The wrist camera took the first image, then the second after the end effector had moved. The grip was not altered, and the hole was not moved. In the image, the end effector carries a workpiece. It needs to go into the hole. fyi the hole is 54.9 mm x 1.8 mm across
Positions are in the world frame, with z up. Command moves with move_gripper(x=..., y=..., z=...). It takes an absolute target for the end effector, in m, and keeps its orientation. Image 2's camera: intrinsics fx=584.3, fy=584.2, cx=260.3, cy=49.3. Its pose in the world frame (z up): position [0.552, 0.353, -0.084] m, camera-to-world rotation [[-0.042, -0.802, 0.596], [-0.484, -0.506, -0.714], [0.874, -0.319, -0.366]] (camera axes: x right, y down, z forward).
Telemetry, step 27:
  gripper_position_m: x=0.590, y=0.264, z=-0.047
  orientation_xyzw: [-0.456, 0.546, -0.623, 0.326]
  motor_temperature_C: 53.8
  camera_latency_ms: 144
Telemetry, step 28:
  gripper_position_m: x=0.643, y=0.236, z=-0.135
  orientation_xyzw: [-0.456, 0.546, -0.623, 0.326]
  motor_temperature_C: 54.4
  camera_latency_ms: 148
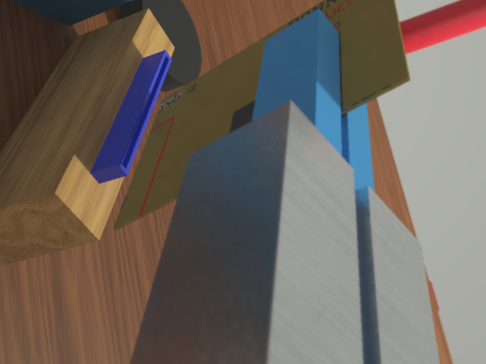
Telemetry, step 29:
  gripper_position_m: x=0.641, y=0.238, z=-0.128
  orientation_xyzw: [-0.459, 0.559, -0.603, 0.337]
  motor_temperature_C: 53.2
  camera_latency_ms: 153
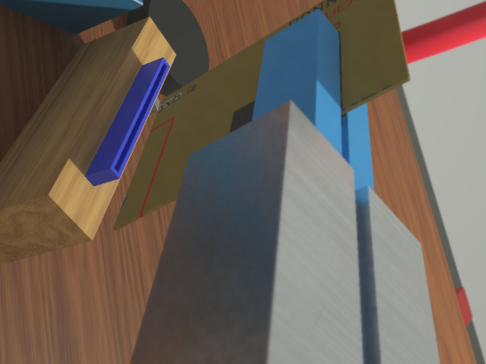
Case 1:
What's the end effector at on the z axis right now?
-0.128 m
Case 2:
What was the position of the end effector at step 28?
x=0.643, y=0.236, z=-0.135
